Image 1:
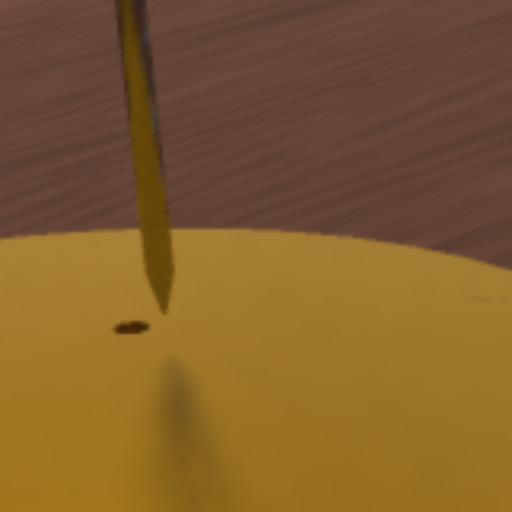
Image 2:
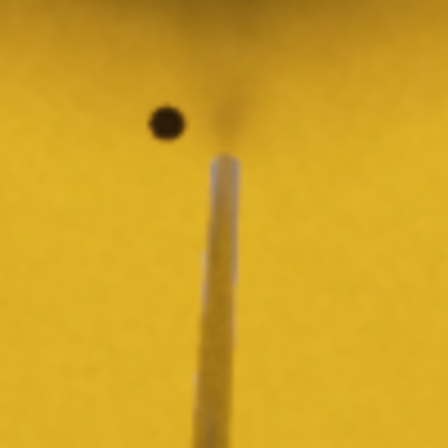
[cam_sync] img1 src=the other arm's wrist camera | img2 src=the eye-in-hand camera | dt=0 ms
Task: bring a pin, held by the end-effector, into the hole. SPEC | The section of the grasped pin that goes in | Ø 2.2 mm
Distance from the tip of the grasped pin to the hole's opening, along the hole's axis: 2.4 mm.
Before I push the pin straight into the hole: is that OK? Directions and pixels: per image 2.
No. Swing the pin's rear end 2° up in the image, pivoting on its tip. Move the pin 4.7 mm left and 1.8 mm up in the image. Then push it straight in.
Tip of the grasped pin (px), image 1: [164, 313]
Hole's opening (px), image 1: [131, 328]
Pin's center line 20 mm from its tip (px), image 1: [136, 58]
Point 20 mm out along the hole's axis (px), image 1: [109, 76]
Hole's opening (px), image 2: [167, 123]
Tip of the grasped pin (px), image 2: [226, 153]
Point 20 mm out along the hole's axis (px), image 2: [155, 195]
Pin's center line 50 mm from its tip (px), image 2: [212, 419]
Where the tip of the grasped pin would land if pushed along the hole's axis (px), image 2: [226, 145]
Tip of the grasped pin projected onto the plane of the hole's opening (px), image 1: [167, 343]
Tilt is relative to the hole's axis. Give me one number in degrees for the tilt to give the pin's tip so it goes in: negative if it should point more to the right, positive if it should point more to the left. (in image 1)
+2°
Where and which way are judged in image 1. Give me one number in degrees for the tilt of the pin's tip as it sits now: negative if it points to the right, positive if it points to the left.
-2°
